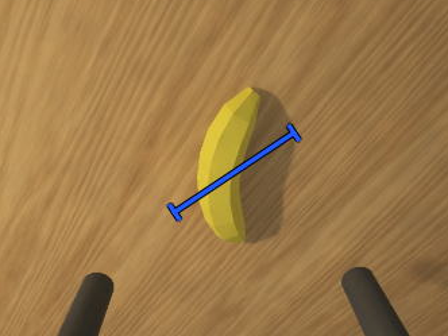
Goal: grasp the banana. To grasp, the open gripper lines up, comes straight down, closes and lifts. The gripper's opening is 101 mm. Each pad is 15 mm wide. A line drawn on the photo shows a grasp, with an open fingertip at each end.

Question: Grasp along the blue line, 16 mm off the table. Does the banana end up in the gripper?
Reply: No
